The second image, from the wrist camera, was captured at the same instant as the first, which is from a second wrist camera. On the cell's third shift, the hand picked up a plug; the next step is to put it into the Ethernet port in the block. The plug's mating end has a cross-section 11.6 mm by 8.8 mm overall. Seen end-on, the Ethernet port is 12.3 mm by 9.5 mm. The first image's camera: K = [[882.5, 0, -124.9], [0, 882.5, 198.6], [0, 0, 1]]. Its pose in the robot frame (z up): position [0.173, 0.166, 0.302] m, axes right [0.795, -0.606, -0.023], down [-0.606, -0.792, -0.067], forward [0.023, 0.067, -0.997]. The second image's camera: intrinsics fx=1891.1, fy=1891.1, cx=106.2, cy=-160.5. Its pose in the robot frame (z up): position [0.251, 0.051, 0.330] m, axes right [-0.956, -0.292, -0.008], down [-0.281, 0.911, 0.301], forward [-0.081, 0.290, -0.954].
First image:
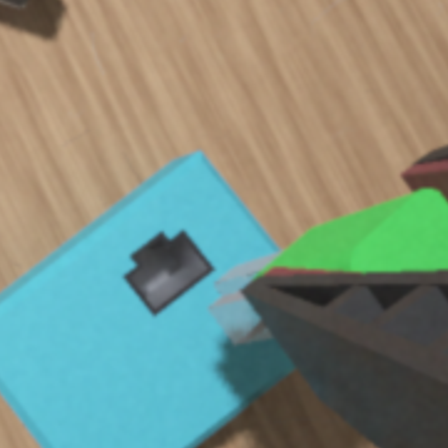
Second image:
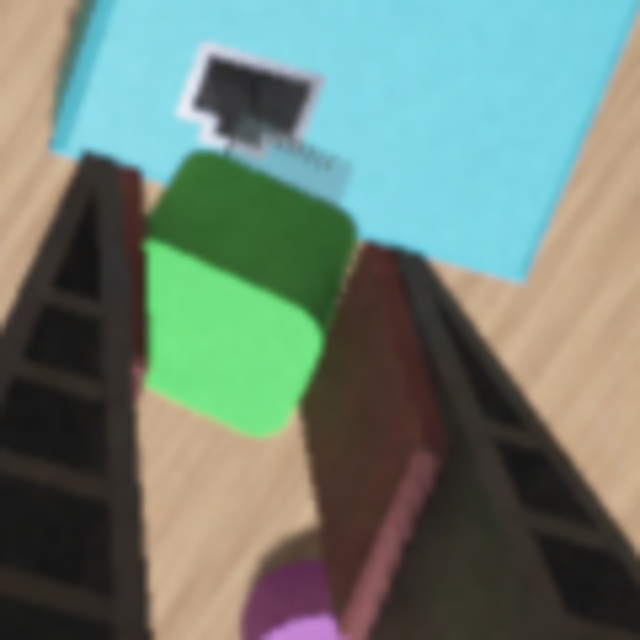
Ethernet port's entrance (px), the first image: (168, 273)
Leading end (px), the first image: (245, 304)
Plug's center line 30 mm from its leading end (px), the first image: (389, 269)
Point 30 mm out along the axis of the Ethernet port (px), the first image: (230, 276)
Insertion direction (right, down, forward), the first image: [0.02, 0.07, 1.00]
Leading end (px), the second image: (288, 166)
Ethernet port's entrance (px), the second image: (251, 96)
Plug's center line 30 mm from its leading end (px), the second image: (217, 310)
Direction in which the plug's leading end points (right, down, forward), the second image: [0.28, -0.23, 0.93]
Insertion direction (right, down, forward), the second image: [0.01, -0.30, 0.95]
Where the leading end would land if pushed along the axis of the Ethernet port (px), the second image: (267, 53)
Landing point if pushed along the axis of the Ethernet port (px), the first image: (187, 297)
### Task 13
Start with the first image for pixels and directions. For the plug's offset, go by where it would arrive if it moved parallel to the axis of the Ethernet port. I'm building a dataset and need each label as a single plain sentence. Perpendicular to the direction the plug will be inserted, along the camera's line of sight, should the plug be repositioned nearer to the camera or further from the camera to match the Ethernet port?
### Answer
It should be repositioned nearer to the camera.
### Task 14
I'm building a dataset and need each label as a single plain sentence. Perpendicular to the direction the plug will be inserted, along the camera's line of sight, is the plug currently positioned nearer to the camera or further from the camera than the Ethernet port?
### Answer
It is positioned further from the camera.
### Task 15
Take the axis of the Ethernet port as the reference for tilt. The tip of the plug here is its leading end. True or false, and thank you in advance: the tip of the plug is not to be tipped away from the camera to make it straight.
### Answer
False
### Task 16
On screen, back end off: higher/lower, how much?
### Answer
Higher, 12°
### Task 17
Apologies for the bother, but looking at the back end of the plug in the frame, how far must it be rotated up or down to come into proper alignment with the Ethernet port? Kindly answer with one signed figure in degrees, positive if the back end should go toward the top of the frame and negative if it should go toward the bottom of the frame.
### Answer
-12°
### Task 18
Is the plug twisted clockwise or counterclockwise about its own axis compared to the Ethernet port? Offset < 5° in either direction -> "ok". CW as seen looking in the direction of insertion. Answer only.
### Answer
ok
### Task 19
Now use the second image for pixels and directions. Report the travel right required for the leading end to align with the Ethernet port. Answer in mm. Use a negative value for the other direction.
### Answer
-2.6
